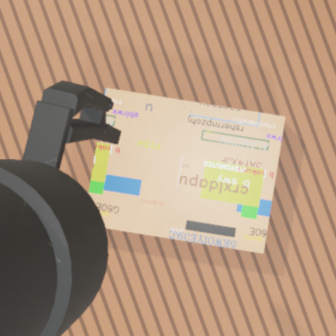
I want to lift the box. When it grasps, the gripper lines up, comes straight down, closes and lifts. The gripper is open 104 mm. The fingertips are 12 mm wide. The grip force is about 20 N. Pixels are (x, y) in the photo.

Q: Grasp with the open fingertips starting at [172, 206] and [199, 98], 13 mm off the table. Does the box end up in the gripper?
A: No
